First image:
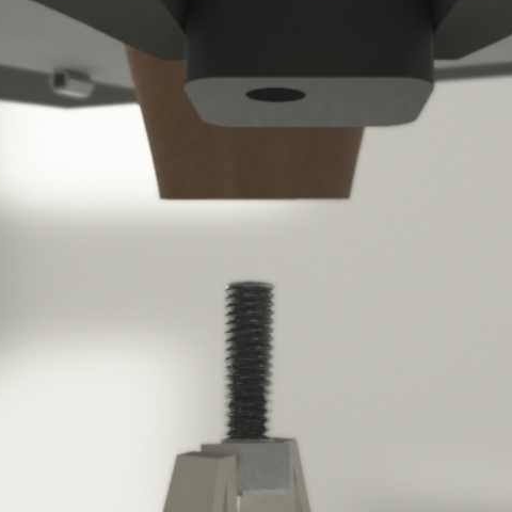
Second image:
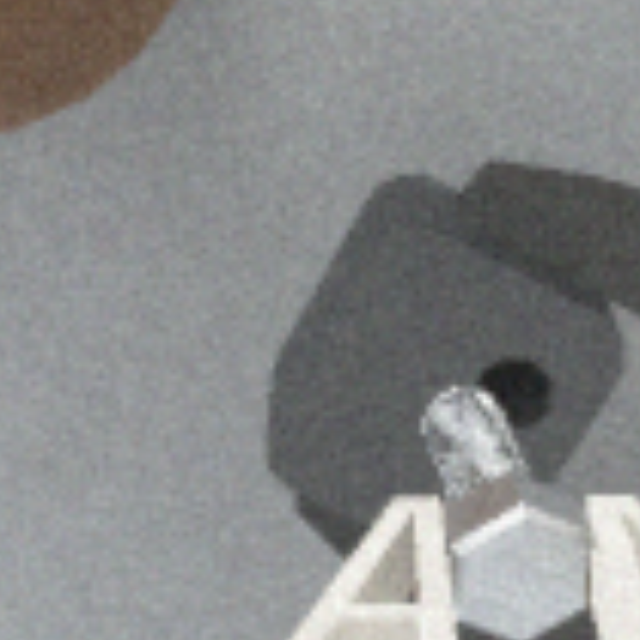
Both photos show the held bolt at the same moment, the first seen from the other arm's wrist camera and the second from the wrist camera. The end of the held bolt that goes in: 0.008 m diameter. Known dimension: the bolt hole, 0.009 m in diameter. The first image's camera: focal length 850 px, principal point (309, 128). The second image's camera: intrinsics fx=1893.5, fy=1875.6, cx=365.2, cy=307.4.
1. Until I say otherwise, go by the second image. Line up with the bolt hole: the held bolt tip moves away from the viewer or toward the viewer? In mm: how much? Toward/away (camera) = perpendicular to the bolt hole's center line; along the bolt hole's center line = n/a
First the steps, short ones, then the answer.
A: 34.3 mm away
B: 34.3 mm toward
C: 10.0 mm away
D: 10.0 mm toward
The second image: leading end at (461, 420), bolt hole at (513, 394)
The first image: leading end at (250, 285), bolt hole at (275, 95)
Let g be the gap along the axis, d the offset away from the second image's camera, and s the offset to the right in the second image
s ≈ -5.9 mm
In the second image it looks 1.5 mm out along the axis: 0.4 g + 0.92 d + 0.03 s = 1.5
In the first image it looks 29.2 mm out along the axis: 0.97 g - 0.16 d - 0.19 s = 29.2
Solving: g = 27.3 mm, d = -10.0 mm
Answer: C
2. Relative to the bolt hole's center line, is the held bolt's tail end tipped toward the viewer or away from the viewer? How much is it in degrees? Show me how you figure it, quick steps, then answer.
If it were straight, the held bolt would be seen about 24° from end-on
It's seen about 30° from end-on
Its tail end leans 30 - 24 = 6° away from the viewer, so its leading end points toward the viewer
Answer: away, 6 deg
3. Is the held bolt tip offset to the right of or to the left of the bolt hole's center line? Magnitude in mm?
left, 5.9 mm
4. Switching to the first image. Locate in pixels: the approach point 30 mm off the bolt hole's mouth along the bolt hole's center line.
(274, 303)
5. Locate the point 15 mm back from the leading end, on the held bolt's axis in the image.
(248, 387)
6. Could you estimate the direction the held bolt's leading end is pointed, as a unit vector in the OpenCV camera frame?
[0.00, -0.94, 0.35]
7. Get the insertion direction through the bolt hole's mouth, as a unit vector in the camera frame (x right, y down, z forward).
[0.00, -0.98, 0.21]
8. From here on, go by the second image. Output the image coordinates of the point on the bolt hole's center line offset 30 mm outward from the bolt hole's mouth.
(538, 512)
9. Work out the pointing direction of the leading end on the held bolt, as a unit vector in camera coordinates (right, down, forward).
[-0.13, -0.41, 0.90]
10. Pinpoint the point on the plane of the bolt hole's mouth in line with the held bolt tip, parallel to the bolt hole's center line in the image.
(448, 322)
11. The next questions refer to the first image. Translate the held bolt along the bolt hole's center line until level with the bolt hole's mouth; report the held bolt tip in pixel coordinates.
(252, 111)
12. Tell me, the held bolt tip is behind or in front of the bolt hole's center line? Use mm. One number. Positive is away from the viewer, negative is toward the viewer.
11.1
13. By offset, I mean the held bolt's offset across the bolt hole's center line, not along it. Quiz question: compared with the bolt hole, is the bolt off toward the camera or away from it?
Away from it
